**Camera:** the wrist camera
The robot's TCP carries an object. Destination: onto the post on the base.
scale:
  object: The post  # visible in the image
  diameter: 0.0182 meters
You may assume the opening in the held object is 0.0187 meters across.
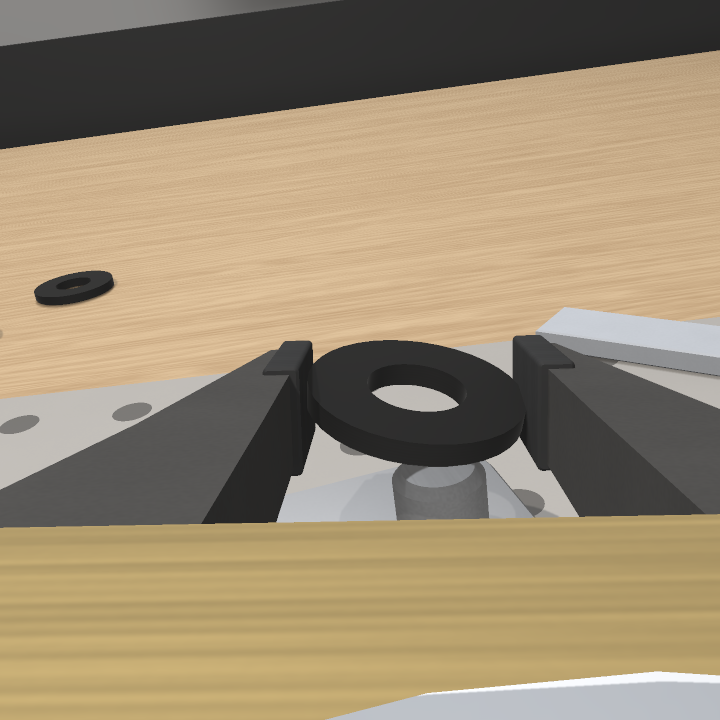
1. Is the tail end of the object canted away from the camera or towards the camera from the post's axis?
Towards

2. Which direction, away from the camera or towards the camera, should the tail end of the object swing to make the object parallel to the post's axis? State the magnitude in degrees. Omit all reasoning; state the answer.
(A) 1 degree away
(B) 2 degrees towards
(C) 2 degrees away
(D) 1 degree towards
C
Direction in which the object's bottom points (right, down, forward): [-0.10, 0.89, 0.44]
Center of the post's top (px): (437, 467)
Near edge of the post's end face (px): (440, 487)

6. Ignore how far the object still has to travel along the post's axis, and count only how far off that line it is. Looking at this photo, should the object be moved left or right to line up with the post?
It should be moved right.

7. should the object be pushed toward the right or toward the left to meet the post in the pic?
toward the right
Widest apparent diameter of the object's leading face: 217 px
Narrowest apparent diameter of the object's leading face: 104 px
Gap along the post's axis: 12.4 mm

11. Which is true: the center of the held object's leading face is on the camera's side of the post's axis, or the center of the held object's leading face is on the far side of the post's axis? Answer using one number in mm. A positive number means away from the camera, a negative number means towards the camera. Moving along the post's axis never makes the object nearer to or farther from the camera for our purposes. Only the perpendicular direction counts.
+1.7

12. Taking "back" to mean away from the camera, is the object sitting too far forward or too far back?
too far back
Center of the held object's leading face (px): (413, 408)
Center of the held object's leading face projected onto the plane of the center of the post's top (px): (420, 464)
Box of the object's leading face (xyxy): [305, 360, 521, 467]

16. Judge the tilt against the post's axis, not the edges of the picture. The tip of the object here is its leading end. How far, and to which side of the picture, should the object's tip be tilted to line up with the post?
13° to the right

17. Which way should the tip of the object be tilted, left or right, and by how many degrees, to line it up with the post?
Right, 13 degrees
